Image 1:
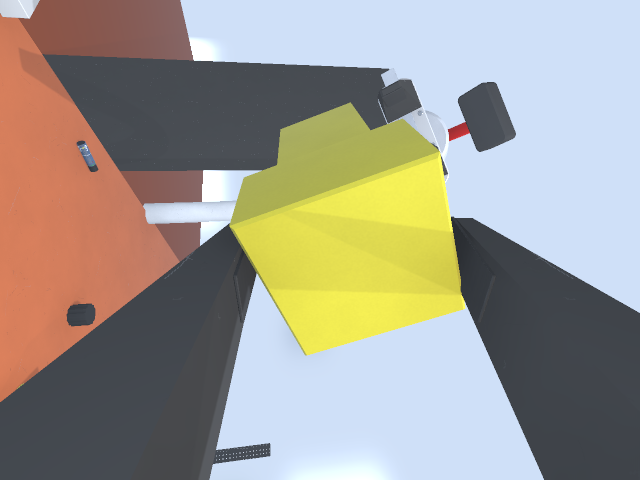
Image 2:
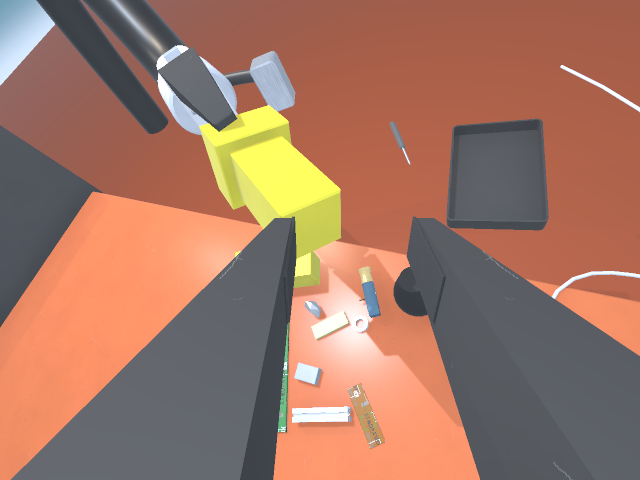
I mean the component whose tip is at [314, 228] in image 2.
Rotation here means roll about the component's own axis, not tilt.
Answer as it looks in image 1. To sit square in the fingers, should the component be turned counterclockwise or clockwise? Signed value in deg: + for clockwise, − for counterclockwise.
19.5
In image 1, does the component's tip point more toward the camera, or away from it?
away
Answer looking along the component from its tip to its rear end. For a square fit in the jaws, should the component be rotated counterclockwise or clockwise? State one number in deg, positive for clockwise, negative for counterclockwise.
-19.5
